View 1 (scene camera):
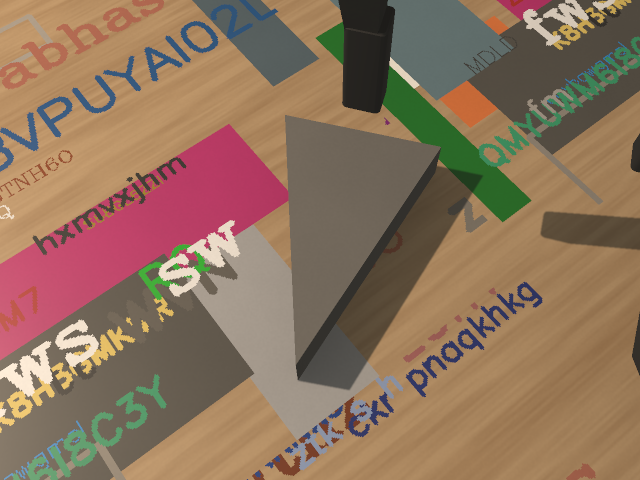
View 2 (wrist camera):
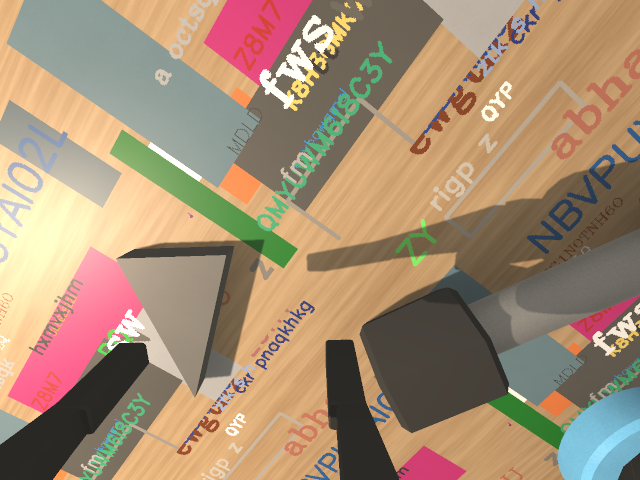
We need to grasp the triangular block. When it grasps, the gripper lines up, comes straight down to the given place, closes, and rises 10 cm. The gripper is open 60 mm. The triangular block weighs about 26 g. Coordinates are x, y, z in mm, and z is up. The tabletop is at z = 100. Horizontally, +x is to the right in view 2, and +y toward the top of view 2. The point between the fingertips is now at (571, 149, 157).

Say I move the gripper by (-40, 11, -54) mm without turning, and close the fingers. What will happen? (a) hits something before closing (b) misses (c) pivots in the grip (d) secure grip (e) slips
d

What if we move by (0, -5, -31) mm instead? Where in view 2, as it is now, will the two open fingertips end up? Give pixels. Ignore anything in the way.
(187, 319) and (322, 317)

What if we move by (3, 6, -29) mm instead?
(189, 298) and (330, 296)

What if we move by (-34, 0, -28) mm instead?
(100, 313) and (242, 311)
